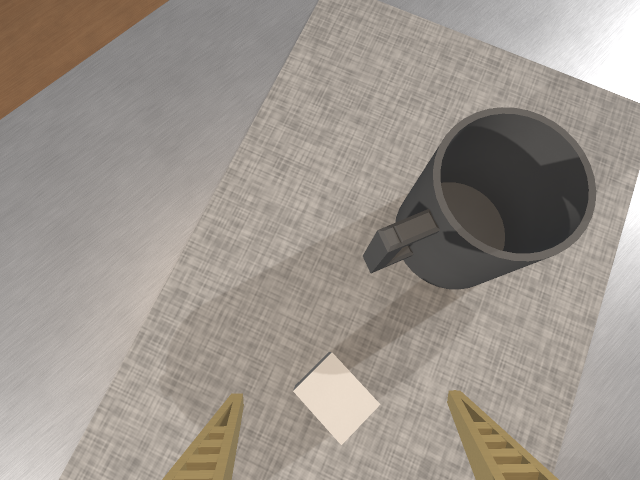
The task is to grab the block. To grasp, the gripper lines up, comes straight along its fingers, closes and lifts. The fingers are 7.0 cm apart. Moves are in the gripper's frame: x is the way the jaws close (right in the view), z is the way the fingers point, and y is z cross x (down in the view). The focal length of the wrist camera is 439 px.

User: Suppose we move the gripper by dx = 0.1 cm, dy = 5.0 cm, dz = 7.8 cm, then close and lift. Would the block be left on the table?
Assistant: Yes.
